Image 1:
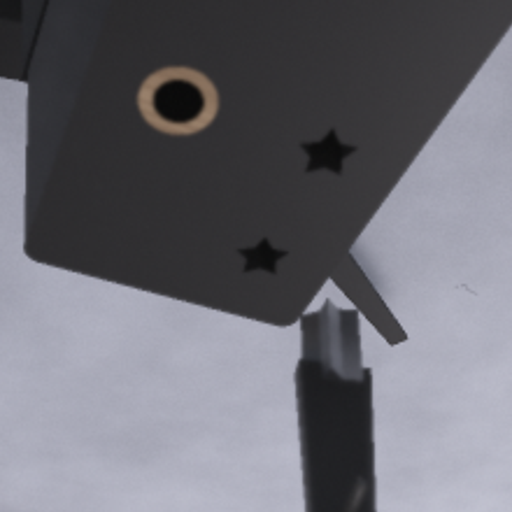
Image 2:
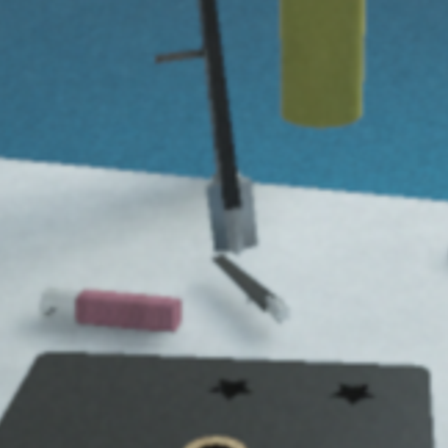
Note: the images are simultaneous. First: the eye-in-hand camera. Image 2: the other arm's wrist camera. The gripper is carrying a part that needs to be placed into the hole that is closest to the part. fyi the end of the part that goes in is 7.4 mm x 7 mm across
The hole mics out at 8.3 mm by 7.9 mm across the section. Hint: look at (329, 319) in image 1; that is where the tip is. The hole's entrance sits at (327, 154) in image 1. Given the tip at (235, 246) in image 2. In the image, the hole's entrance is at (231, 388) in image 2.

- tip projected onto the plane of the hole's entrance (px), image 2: (238, 392)

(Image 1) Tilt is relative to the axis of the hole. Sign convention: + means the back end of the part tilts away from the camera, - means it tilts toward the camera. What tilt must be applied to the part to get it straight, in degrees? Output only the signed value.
+6

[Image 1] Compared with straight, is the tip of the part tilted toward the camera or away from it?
The tip is tilted 6° away from the camera.
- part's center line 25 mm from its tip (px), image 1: (338, 476)
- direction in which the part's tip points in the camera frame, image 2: [0.08, 0.84, 0.53]
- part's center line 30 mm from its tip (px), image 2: (214, 66)

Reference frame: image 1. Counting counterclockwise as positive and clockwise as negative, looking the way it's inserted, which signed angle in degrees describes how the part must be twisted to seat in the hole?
-14°
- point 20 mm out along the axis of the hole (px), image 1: (340, 270)

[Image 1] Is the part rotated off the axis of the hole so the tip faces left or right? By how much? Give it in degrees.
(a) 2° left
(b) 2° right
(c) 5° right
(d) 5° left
b

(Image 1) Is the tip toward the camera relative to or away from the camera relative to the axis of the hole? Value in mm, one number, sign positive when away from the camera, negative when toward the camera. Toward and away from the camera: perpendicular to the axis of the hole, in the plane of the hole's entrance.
0.4

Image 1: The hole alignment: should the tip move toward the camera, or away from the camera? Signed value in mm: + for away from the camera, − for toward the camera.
-0.4
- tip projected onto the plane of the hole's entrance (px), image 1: (313, 158)
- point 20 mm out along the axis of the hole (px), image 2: (228, 283)

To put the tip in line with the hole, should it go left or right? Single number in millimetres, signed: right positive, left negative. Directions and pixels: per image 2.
-1.2

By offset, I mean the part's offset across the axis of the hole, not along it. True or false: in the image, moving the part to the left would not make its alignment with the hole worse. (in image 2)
True

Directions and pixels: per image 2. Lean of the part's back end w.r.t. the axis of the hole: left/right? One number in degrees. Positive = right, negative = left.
-5

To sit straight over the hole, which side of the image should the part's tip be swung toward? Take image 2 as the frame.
Left
